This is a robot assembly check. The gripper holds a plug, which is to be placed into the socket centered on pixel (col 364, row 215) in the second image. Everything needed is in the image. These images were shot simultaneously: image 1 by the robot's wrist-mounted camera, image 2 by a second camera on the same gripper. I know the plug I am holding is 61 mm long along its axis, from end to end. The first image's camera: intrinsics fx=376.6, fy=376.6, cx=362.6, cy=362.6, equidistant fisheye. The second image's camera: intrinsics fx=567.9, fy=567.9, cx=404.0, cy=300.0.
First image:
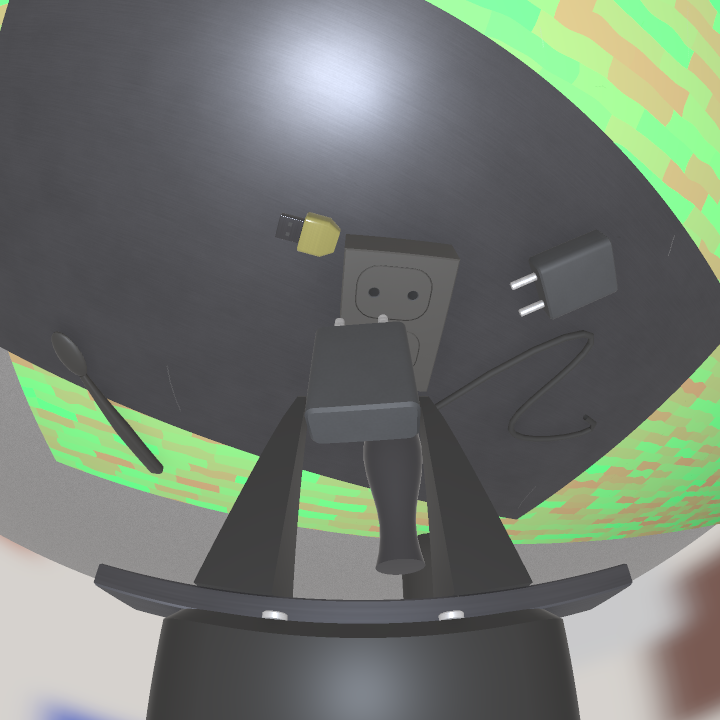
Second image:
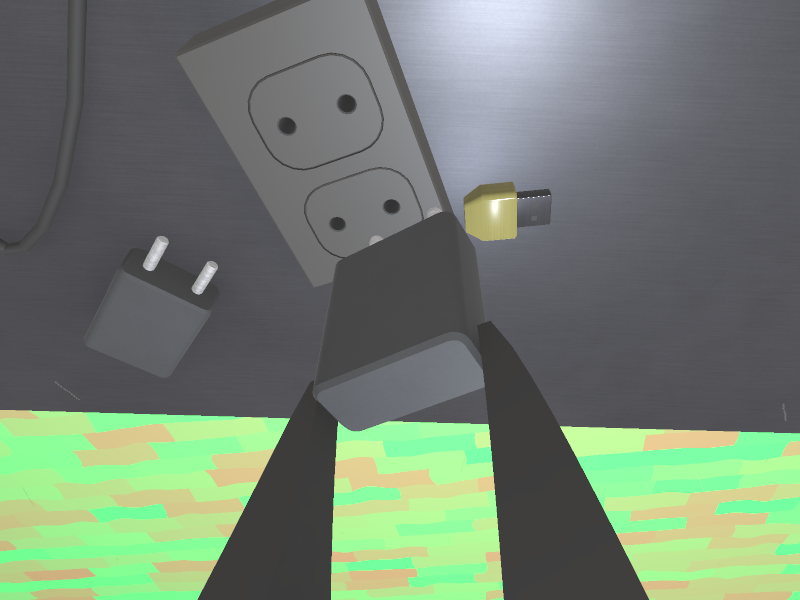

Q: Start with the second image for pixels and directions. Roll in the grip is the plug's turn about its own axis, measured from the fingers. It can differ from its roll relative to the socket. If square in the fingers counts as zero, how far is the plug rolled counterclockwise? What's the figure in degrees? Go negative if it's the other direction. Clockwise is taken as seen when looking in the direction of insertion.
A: 5
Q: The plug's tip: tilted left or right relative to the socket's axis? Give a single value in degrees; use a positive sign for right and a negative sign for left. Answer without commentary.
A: 0
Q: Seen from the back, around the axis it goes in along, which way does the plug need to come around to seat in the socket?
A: Clockwise
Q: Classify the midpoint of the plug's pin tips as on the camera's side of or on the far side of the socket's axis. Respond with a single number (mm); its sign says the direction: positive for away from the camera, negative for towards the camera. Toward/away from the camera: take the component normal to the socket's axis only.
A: -9.4
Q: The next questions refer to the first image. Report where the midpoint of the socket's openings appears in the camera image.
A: (393, 294)
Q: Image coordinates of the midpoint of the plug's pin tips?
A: (361, 319)
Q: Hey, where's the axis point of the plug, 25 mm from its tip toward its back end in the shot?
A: (362, 354)
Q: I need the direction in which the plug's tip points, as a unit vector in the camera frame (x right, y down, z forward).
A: [-0.02, -0.64, 0.77]
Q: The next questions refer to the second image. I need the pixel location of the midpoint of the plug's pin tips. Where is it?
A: (405, 227)
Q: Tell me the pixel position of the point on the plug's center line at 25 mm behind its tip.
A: (404, 280)
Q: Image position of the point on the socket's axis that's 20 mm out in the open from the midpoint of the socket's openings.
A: (359, 251)
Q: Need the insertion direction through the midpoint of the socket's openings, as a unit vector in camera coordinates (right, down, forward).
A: [0.01, -0.64, 0.77]
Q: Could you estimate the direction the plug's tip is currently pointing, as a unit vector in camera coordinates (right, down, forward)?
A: [0.01, -0.64, 0.77]
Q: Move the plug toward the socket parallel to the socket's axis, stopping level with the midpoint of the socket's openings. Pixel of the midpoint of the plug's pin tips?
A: (405, 193)
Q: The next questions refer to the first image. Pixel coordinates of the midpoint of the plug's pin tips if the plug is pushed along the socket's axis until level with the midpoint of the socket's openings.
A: (361, 297)
